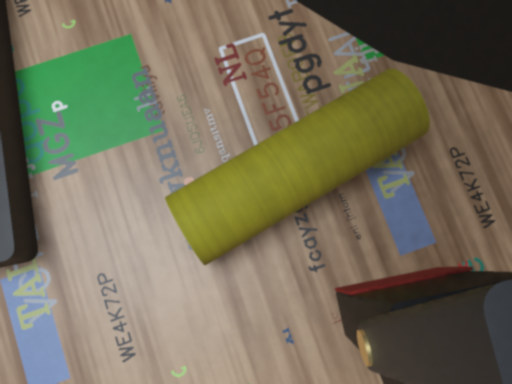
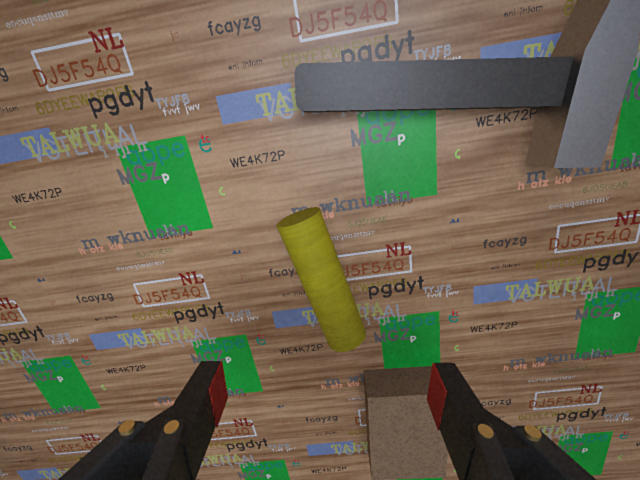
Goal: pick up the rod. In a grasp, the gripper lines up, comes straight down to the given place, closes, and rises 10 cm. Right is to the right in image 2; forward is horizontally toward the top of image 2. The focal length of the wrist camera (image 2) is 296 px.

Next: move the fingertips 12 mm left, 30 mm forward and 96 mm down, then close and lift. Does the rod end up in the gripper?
Yes

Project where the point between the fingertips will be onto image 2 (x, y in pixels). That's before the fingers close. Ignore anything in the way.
[310, 240]

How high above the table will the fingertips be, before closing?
10 mm

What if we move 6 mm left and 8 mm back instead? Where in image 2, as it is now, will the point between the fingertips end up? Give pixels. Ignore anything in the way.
[313, 393]

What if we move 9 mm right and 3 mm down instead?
[345, 375]

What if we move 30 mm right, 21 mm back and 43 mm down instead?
[376, 350]

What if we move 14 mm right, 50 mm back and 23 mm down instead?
[350, 414]

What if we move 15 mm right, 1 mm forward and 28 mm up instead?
[369, 443]

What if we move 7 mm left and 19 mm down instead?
[312, 350]

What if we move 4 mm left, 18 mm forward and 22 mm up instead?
[316, 389]

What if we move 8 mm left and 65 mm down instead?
[314, 299]
